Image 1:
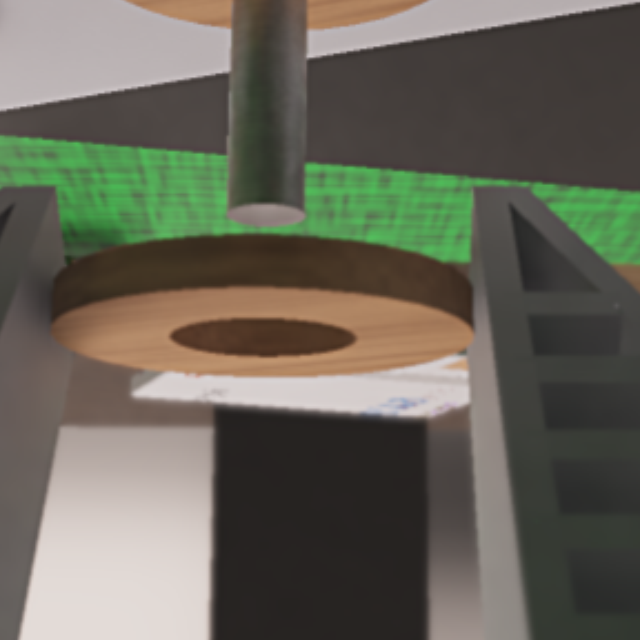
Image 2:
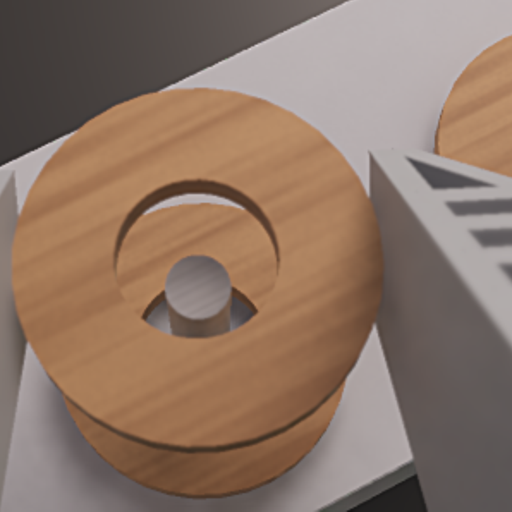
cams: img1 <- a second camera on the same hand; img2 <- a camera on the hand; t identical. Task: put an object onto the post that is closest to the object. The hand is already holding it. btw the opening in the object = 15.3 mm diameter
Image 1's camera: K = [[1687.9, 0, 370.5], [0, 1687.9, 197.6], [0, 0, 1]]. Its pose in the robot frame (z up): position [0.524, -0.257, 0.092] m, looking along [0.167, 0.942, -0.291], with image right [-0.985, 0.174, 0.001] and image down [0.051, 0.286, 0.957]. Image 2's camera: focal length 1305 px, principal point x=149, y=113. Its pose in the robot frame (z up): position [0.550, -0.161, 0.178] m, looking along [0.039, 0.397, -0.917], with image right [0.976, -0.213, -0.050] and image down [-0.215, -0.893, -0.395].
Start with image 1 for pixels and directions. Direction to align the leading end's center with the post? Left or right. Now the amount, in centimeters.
0.00 cm
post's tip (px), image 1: x=265, y=215
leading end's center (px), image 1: x=264, y=288
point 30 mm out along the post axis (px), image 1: x=259, y=584
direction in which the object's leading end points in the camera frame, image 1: [0.00, -0.96, 0.29]
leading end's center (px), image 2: x=196, y=269
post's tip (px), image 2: x=197, y=286
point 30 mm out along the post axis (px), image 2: x=191, y=181
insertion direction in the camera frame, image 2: [0.05, 0.40, 0.92]
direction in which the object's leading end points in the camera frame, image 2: [0.05, 0.40, 0.92]
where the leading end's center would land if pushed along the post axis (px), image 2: x=198, y=287
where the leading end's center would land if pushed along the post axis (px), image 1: x=265, y=215
